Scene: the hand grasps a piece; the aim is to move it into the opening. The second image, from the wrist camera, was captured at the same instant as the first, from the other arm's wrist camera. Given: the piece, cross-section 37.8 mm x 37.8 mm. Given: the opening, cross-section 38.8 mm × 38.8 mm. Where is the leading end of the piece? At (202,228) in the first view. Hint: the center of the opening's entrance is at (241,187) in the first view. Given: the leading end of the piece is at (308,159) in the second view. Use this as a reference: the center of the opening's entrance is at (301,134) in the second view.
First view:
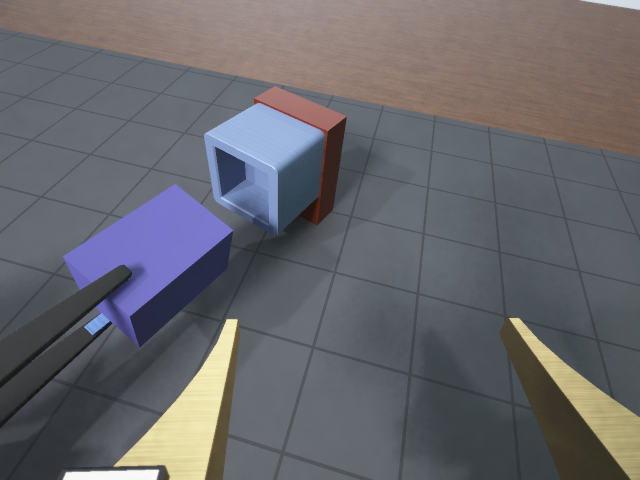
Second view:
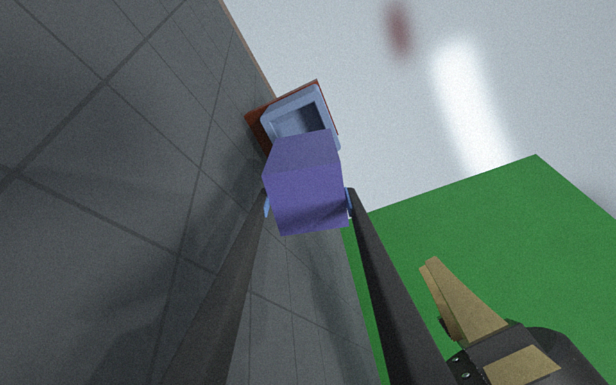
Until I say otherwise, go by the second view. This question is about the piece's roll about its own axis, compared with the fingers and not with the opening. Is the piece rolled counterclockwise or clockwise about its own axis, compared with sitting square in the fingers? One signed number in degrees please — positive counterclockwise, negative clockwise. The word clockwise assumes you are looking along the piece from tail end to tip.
11
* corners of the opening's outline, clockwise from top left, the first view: (213,147), (266,174), (268,224), (220,197)
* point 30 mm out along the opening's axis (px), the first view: (204,215)
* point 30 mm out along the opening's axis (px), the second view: (300,146)
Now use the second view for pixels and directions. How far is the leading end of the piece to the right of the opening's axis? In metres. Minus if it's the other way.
0.0056
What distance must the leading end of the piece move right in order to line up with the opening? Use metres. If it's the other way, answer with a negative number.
-0.0056
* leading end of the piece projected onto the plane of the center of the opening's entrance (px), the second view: (308,141)
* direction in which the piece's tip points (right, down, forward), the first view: [0.56, -0.58, 0.59]
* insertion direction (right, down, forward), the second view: [0.00, -0.50, 0.87]
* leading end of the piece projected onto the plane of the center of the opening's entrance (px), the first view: (252,190)
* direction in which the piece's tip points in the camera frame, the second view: [0.00, -0.50, 0.87]
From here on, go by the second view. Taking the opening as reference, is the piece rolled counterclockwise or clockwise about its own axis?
clockwise
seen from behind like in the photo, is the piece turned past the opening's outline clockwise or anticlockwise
clockwise
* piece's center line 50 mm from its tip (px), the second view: (307,195)
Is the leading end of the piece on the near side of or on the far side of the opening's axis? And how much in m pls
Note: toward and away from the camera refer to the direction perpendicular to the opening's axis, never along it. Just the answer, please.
far side, 0.0064 m
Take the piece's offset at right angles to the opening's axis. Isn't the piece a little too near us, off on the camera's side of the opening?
No
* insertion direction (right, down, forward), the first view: [0.56, -0.58, 0.59]
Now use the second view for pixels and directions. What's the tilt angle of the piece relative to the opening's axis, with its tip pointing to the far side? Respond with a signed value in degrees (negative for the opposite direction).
0
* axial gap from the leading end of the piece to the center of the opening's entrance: 0.0389 m
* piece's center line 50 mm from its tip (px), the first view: (119,293)
